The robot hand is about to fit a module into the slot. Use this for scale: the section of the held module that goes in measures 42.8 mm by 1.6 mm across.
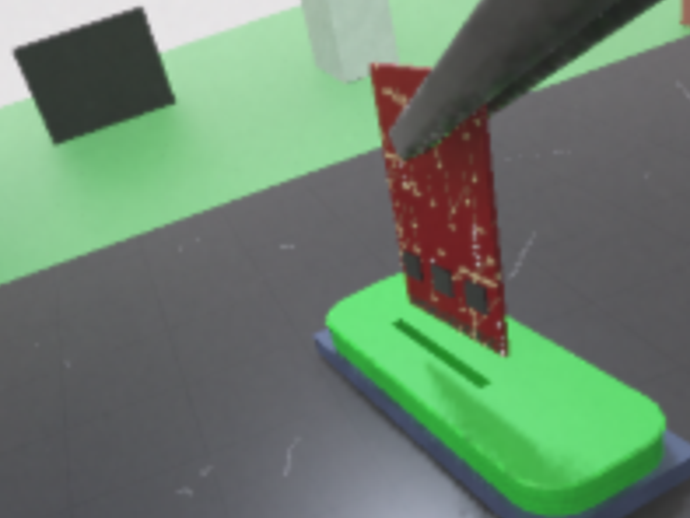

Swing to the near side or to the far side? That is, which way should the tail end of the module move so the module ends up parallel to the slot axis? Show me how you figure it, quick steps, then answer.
If it were straight, the module would be seen about 58° from end-on
It's seen about 63° from end-on
Its tail end leans 63 - 58 = 5° to the far side, so its bottom points to the near side
Answer: Near side
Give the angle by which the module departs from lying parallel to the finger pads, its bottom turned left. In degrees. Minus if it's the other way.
4
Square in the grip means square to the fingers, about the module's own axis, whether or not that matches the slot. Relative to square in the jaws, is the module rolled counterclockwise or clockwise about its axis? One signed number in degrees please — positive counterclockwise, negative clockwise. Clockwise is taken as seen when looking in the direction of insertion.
0
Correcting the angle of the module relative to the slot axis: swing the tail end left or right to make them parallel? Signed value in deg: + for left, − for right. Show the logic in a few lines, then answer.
Bottom at (454, 327)
50 mm back along its center line: (427, 123)
If it were straight, that would be at (422, 130)
The difference has a component of 6.2 px right
At about 4.77 px/mm, that's 6.2 / 4.77 = 1.3 mm
Its tail end leans asin(1.3 / 50) = 1° that way, so its bottom points left
Answer: 1
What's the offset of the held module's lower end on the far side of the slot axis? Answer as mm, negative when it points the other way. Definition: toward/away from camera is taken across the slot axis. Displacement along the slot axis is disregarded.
-14.0
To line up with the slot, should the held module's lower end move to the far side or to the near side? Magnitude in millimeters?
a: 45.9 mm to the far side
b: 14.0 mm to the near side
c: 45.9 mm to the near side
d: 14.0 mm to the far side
d
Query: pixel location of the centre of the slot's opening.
(437, 350)
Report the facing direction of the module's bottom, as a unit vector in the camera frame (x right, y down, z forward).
[0.21, 0.82, 0.54]
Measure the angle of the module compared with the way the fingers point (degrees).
63
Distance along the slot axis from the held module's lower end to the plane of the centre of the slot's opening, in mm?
15.1 mm
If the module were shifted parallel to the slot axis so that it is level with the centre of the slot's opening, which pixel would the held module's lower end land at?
(462, 376)
